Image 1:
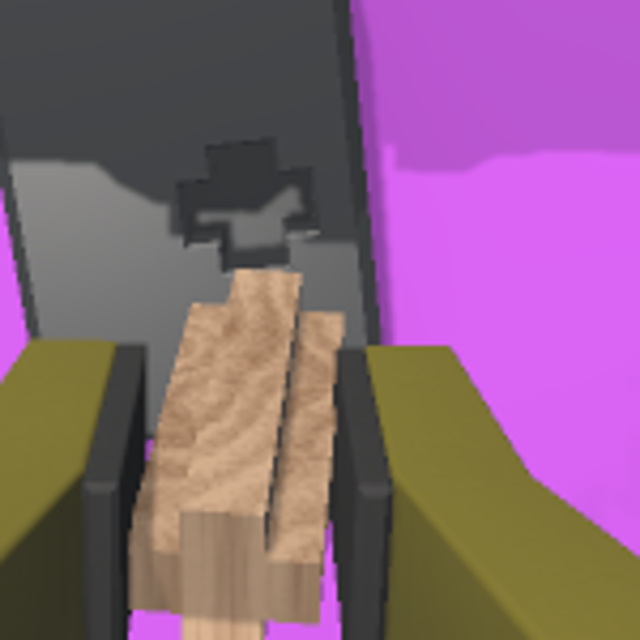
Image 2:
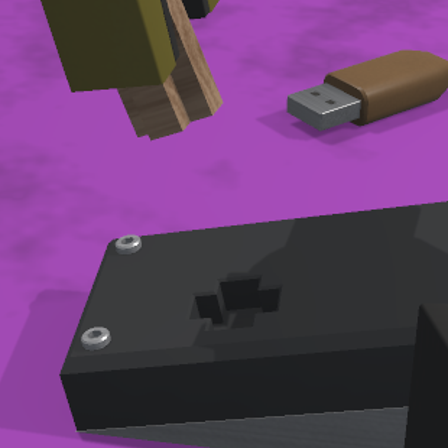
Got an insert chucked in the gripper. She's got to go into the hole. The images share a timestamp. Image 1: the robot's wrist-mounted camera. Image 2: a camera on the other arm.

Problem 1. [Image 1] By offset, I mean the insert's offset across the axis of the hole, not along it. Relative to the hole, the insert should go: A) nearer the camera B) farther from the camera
A
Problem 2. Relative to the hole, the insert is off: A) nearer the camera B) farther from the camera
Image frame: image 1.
B
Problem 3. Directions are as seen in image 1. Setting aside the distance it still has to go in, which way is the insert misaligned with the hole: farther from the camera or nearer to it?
Farther
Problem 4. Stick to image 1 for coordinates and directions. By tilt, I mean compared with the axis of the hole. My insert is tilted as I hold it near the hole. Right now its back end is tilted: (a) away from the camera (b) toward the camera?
a
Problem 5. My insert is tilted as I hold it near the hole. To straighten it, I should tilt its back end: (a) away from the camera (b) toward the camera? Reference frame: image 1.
b
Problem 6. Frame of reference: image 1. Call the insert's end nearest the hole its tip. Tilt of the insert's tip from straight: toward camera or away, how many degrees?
Toward, 12°
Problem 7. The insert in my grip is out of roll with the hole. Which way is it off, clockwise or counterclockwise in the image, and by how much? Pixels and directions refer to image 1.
Clockwise, by 8°.
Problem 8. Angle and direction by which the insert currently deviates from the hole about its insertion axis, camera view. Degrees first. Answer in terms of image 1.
8° clockwise
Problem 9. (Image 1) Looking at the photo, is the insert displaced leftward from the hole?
No
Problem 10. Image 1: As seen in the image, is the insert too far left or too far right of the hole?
Too far right
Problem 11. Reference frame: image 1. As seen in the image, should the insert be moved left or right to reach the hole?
Left
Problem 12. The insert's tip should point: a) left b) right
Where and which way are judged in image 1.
a
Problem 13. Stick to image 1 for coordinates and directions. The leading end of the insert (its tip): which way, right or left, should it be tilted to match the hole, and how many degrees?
Left, 6°
